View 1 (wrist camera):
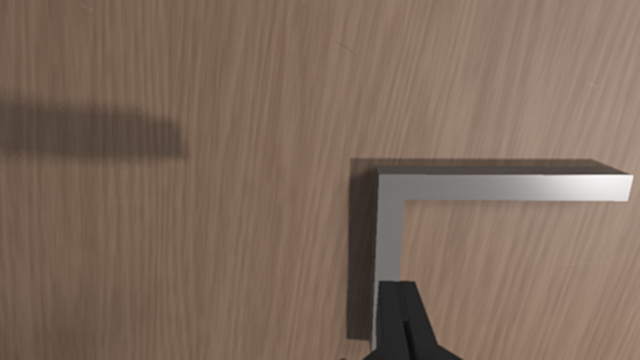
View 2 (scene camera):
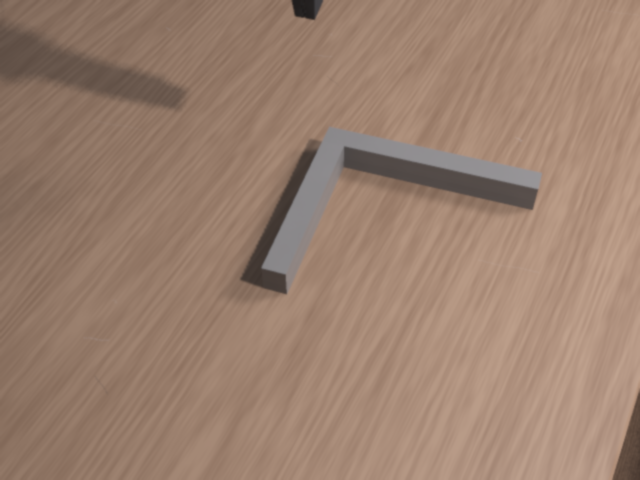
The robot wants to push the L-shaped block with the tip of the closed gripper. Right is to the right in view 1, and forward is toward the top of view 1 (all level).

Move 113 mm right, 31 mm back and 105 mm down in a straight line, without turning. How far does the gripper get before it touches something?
All the way
